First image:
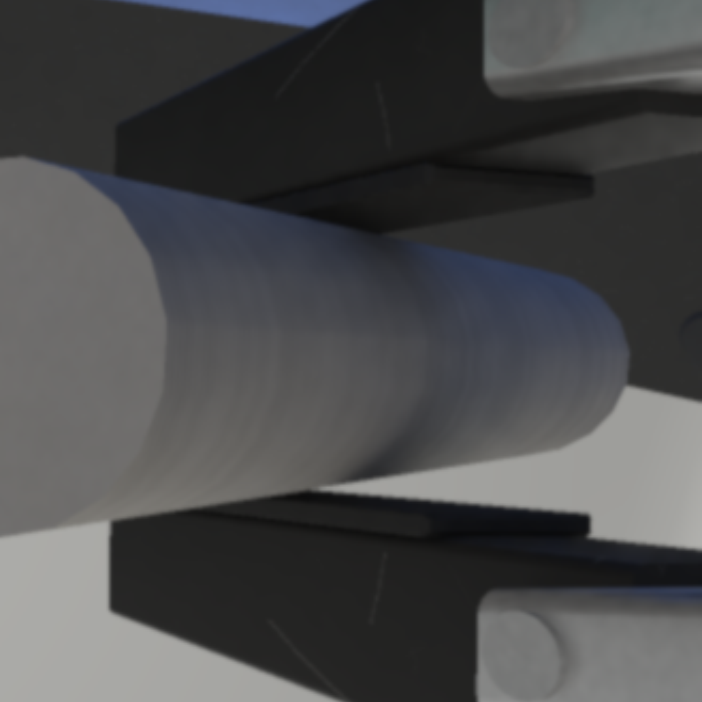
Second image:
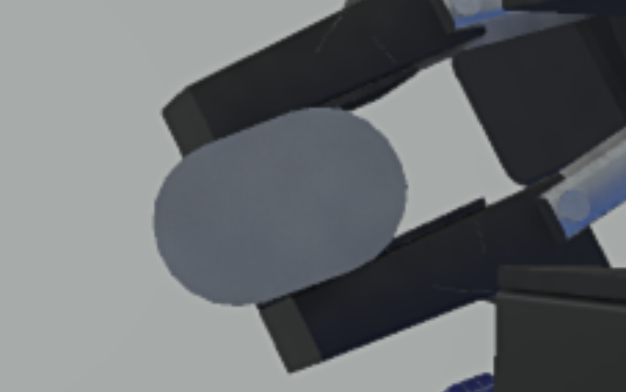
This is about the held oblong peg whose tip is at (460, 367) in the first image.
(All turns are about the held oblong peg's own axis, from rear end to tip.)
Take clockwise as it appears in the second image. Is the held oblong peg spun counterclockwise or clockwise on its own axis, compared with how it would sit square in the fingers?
clockwise
